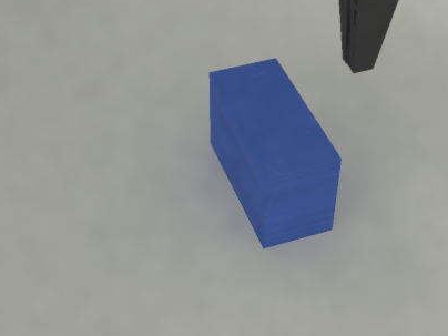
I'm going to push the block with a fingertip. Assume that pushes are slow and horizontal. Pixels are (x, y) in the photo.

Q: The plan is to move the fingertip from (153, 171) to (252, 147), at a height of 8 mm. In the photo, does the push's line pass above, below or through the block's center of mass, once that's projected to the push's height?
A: Above it

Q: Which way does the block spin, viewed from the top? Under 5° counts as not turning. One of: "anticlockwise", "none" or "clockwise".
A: clockwise
